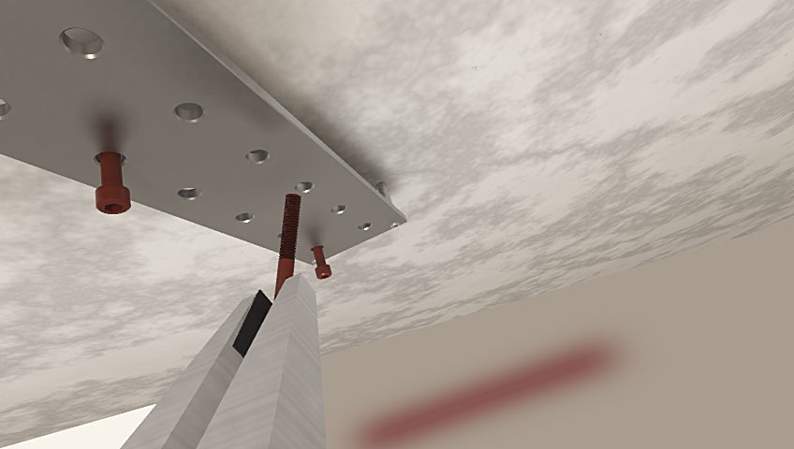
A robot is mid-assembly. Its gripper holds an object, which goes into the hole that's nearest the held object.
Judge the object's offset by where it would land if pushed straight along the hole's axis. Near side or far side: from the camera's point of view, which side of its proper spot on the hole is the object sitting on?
Far side
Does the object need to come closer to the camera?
Yes.
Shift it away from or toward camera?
Toward
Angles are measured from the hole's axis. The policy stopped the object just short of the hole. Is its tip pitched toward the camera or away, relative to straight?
Its tip is pitched toward the camera.
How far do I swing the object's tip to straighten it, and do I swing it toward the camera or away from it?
10°, away from the camera
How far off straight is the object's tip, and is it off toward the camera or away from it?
10°, toward the camera
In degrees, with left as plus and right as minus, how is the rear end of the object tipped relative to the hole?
+19°
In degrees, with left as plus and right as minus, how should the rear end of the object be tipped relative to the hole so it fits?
-19°
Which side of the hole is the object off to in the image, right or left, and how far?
Right, 8 mm
